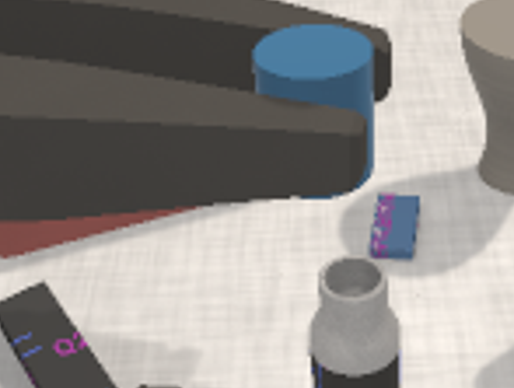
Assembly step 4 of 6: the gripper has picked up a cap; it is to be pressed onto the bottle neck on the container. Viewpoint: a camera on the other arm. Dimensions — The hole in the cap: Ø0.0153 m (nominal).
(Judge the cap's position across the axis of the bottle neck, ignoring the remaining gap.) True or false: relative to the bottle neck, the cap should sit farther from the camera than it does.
True

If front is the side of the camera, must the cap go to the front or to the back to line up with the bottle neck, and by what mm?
To the back, 5 mm.

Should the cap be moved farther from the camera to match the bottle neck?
Yes

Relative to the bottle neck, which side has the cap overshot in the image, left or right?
Left
